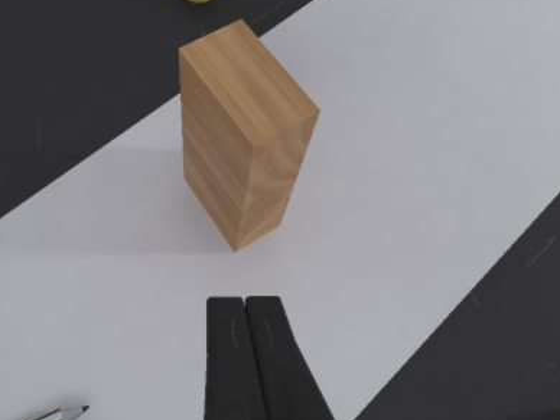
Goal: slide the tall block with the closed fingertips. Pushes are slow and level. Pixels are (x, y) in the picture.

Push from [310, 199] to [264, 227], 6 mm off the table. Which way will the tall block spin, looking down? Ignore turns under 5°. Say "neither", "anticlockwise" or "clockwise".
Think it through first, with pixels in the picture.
In the picture, it goes mostly left.
The center of mass is at [237, 151]. Projected to the push's height, it's at [231, 197].
The push's line passes below the center of mass.
Pushing left, below the center of mass, turns it clockwise.
Answer: clockwise
